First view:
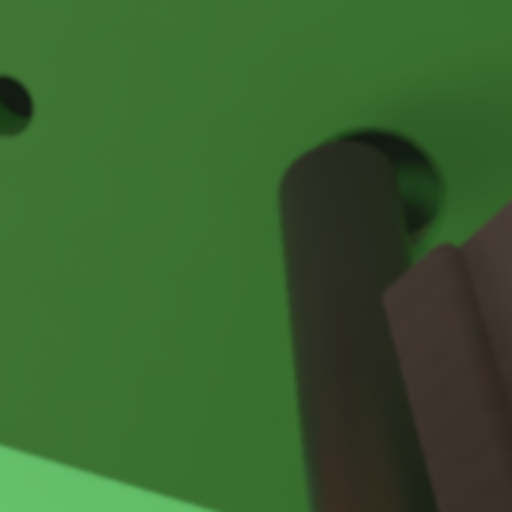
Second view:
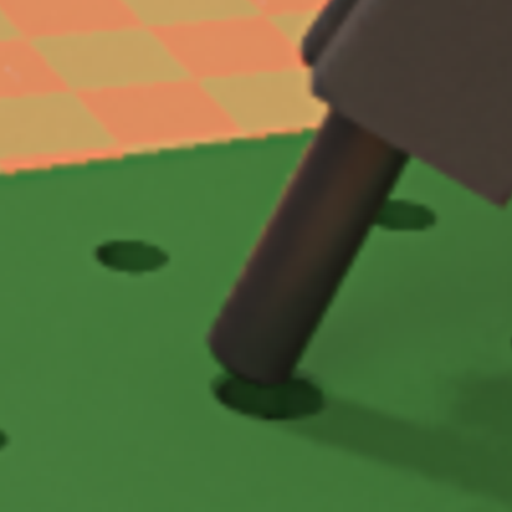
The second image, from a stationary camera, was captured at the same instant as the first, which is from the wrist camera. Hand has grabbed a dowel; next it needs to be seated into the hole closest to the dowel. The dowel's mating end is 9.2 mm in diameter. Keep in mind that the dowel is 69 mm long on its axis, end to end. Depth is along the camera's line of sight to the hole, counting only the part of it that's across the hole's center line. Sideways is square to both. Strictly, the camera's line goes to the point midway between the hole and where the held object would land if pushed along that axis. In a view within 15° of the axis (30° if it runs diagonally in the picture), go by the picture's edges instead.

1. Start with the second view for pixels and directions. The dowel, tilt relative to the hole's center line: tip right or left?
left
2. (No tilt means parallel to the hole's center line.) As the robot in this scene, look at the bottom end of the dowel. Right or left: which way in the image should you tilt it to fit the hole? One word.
right
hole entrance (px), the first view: (369, 199)
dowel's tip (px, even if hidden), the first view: (336, 185)
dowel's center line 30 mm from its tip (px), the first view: (369, 427)
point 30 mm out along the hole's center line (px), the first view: (281, 348)
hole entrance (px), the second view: (271, 391)
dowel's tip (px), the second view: (244, 364)
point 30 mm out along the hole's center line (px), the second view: (296, 111)
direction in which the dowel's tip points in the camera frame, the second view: [-0.43, 0.79, 0.43]
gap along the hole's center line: 3 mm
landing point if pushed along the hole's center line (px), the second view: (242, 388)
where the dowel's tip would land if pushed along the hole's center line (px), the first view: (343, 174)
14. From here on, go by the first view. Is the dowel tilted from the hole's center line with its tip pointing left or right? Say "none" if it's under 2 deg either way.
left
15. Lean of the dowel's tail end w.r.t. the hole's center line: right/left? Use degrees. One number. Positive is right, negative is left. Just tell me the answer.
21
